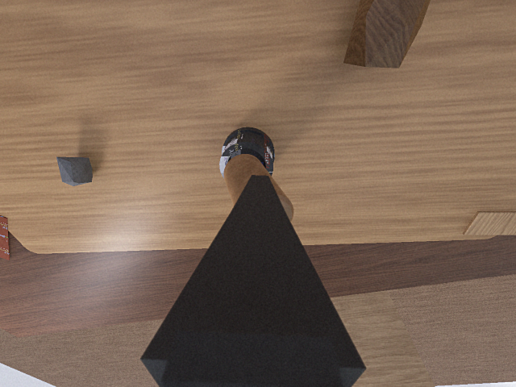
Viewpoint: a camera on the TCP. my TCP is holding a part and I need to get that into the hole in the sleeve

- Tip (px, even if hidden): (243, 171)
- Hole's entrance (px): (246, 167)
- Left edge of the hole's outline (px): (227, 164)
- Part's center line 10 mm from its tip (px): (246, 177)
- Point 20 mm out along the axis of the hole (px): (244, 180)
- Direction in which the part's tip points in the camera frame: [-0.28, -0.50, 0.82]
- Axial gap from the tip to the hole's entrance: 14.0 mm
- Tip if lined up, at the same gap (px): (245, 176)
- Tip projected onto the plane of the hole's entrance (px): (244, 163)
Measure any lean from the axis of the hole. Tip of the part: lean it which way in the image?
Right
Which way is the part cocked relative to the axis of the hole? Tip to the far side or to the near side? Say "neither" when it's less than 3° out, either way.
Far side
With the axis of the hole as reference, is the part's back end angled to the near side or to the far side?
Near side
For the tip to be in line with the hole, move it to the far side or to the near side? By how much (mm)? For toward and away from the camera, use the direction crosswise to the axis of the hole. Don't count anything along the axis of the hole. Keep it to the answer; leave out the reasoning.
3.5 mm to the far side
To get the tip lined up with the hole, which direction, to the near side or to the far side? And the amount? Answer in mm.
3.5 mm to the far side
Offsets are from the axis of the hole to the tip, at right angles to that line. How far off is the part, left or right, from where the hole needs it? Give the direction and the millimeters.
2.1 mm left
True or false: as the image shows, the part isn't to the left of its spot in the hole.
False
